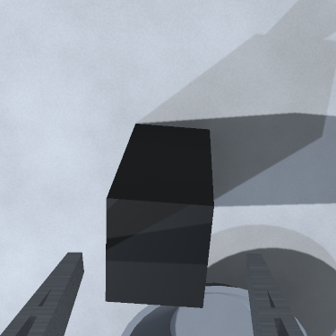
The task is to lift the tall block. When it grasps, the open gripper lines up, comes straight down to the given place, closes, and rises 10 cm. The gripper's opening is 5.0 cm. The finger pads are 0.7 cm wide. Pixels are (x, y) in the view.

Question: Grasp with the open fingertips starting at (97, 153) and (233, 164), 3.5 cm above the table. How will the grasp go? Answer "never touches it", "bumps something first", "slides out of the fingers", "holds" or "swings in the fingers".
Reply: holds
